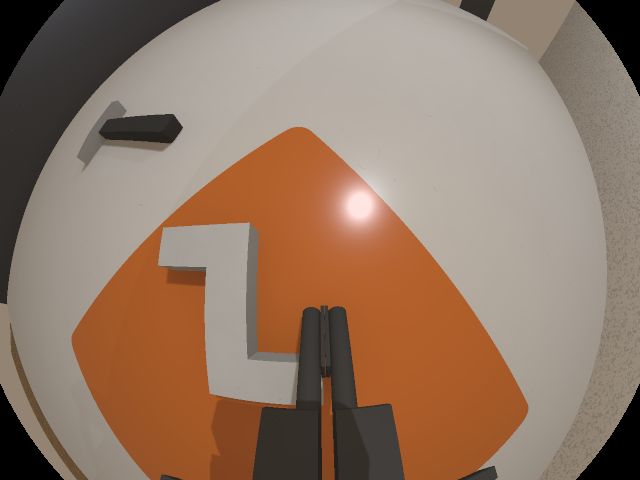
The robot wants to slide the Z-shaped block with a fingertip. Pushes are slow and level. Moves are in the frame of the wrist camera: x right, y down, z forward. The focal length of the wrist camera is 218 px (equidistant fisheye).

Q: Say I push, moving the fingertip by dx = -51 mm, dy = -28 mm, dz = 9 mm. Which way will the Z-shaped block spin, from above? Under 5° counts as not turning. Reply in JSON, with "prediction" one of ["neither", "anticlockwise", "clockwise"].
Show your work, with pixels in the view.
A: The push goes from (324, 312) to (237, 258).
In the view, it goes mostly left.
The center of mass is at (231, 311).
The push's line passes above the center of mass.
Pushing left, above the center of mass, turns it counterclockwise.
Answer: {"prediction": "anticlockwise"}
